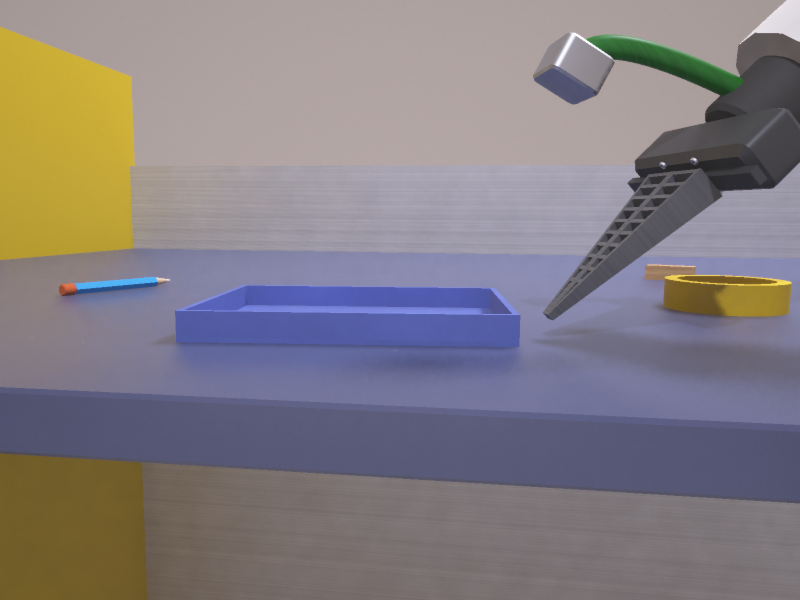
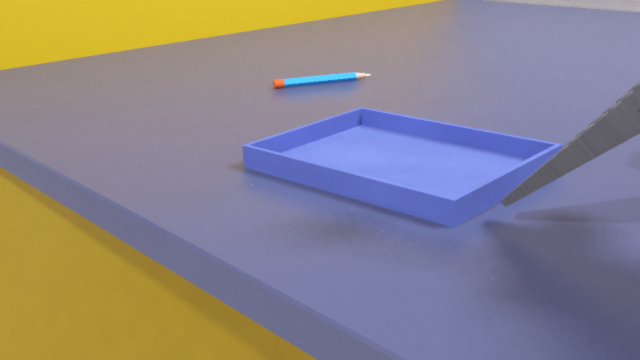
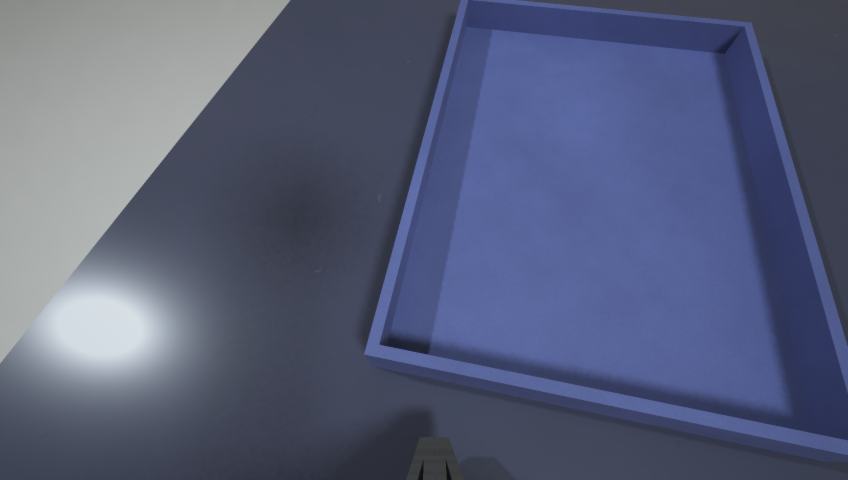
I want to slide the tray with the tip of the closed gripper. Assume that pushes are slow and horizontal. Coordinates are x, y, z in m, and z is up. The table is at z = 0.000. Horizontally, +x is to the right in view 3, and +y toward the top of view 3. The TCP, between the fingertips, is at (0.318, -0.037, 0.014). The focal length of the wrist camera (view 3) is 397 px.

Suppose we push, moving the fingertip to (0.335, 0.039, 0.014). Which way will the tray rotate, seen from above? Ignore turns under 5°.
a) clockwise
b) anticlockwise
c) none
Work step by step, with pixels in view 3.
The push goes from (434, 443) to (475, 226).
In view 3, it goes mostly up.
The center of mass is at (590, 171). Projected to the push's height, it's at (598, 157).
The push's line passes left of the center of mass.
Pushing up, left of the center of mass, turns it clockwise.
Answer: a
